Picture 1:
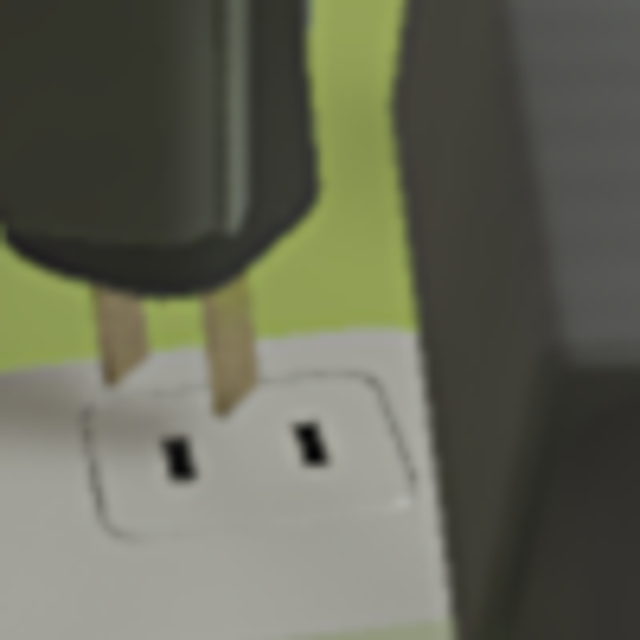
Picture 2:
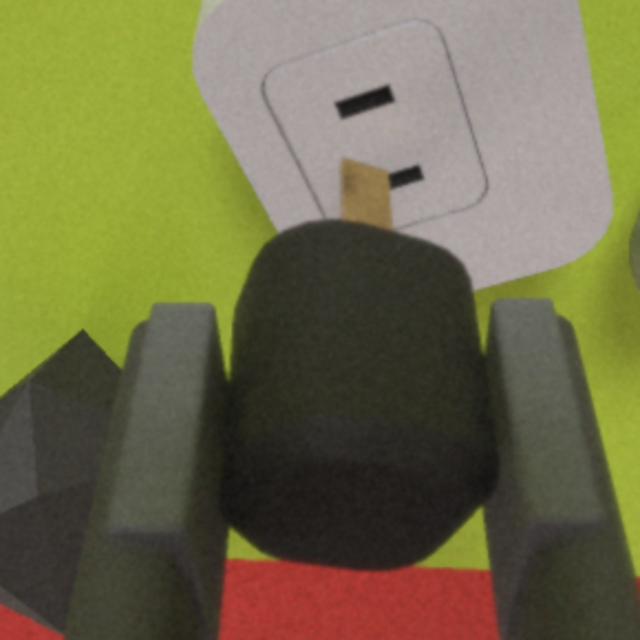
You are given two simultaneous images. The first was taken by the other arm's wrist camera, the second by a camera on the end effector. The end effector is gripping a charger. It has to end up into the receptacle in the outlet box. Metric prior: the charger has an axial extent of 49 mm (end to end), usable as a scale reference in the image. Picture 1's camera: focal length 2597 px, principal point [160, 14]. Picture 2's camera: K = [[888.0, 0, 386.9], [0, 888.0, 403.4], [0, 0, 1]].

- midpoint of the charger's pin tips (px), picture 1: [181, 388]
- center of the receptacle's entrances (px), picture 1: [245, 451]
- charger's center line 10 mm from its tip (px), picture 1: [171, 299]
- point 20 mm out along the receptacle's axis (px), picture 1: [237, 269]
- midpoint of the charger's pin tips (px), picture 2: [346, 201]
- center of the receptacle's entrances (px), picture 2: [381, 142]
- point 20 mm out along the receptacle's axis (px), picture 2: [387, 240]
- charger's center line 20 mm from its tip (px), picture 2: [351, 310]
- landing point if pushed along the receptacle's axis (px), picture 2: [346, 186]
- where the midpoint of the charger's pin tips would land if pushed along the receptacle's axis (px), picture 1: [183, 417]
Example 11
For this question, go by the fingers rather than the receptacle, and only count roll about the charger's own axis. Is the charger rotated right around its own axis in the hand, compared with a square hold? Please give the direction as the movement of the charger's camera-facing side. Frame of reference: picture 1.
no
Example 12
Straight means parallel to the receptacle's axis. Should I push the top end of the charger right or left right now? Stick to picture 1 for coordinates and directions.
Right
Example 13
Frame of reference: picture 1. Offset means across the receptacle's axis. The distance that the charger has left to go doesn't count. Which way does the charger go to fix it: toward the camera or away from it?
Toward the camera, 6.2 mm.
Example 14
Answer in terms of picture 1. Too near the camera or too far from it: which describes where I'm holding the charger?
Too far from it.
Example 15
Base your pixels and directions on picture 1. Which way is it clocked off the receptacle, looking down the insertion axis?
Clockwise
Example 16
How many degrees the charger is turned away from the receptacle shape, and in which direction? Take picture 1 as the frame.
41° clockwise
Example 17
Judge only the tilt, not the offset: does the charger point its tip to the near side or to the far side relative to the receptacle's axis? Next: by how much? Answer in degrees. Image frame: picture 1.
0 degrees
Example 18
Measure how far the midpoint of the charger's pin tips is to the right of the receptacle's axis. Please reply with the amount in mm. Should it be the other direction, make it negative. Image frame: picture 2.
-5.0
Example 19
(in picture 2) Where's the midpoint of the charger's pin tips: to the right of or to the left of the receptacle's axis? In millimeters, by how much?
5.0 mm left
